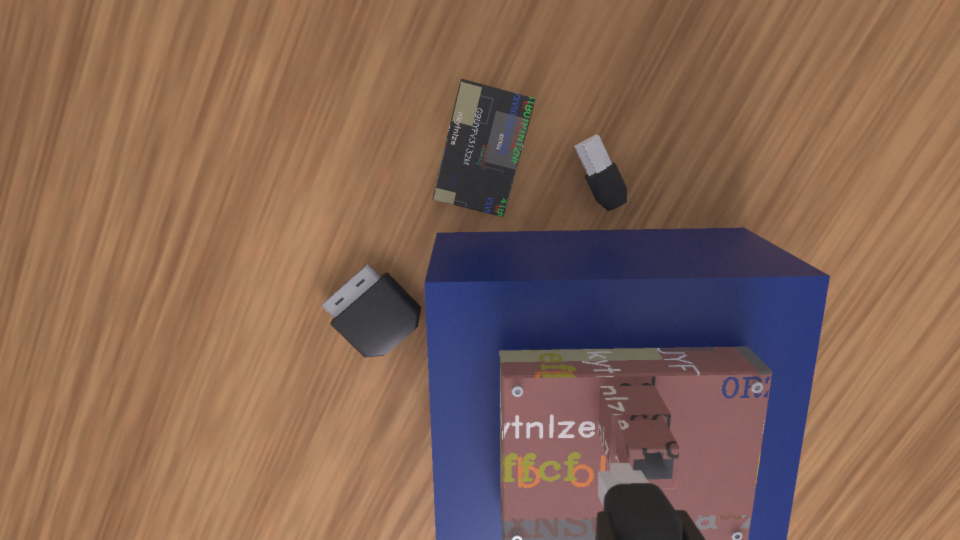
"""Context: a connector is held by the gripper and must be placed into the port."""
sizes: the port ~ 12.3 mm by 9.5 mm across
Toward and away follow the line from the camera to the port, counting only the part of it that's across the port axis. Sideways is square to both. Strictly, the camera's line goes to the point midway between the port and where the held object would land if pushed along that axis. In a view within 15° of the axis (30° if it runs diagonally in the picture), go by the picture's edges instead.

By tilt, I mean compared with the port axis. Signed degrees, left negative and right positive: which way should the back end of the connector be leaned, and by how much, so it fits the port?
-5°
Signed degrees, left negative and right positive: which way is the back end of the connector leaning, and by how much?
+5°
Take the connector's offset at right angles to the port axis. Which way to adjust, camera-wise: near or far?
Far.
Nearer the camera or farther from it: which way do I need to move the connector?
Farther from it.
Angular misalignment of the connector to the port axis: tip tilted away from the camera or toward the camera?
Away
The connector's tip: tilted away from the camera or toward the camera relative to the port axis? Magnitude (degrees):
Away, 11 deg
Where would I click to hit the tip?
(619, 482)
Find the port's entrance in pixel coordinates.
(653, 469)
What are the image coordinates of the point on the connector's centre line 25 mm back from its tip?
(645, 530)
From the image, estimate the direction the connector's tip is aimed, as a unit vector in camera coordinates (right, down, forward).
[-0.01, -0.10, 1.00]
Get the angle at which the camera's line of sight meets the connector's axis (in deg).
28 deg
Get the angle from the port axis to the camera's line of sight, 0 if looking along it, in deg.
38 deg
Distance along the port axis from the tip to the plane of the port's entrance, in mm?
19.6 mm
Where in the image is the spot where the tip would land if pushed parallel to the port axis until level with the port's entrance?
(604, 441)
